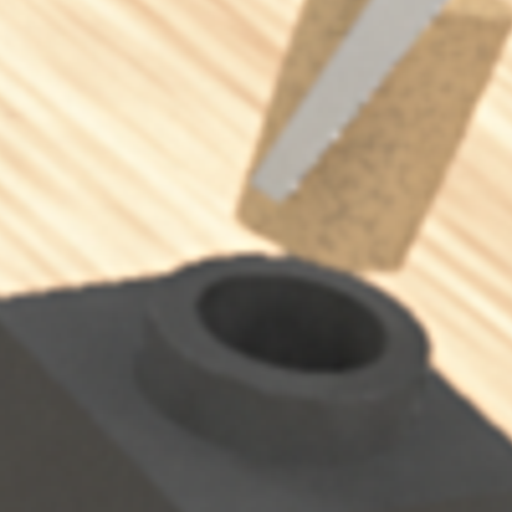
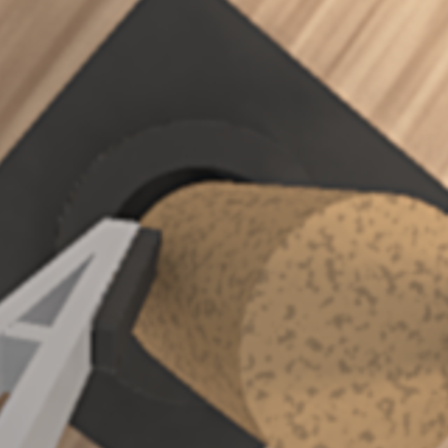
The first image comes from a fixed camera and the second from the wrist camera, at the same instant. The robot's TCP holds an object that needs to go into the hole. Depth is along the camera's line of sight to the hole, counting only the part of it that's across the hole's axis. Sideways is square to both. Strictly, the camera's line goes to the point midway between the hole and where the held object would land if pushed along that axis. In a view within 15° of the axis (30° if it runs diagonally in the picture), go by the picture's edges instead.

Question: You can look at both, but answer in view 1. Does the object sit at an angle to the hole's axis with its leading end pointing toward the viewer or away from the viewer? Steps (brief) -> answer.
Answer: If it were straight, the object would be seen about 61° from end-on
It's seen about 77° from end-on
Its rear end leans 77 - 61 = 16° away from the viewer, so its leading end points toward the viewer
Answer: Toward
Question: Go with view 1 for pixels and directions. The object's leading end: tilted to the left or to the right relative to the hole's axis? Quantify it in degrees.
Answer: Left, 5°
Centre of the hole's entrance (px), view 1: [291, 322]
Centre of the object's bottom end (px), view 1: [317, 241]
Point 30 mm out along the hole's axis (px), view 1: [348, 124]
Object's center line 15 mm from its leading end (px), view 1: [359, 133]
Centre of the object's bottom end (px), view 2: [213, 279]
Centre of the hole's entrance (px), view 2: [200, 265]
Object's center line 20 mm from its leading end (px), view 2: [293, 310]
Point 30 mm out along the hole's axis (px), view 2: [236, 297]
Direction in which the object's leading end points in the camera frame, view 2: [-0.51, 0.09, 0.86]
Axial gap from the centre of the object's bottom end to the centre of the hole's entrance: 12.7 mm
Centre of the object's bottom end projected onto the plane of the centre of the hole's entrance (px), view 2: [200, 267]
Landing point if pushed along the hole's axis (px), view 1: [293, 323]
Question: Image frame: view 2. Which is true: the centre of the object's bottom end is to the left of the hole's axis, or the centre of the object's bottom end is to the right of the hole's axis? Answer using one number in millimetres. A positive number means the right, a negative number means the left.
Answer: -0.1
